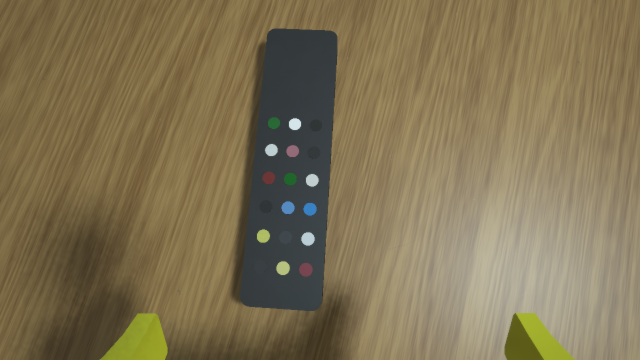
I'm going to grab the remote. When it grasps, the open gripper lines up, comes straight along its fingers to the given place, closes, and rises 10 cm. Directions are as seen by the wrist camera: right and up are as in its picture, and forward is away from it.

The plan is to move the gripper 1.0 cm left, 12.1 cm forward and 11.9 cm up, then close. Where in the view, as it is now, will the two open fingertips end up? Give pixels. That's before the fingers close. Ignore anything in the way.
[224, 62] and [397, 59]

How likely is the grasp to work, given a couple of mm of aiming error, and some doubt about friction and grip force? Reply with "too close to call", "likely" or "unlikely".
likely

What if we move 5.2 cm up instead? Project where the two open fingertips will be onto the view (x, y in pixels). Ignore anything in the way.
[162, 162] and [508, 158]

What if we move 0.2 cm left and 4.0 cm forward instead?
[196, 294] and [455, 293]

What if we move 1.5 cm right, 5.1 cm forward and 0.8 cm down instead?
[242, 306] and [486, 305]

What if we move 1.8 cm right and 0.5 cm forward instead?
[225, 325] and [558, 325]

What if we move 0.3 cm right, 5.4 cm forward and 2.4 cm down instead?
[218, 339] and [457, 339]

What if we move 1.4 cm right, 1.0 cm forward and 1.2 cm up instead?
[217, 283] and [538, 282]

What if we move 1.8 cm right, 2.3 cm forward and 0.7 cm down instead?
[235, 325] and [527, 325]
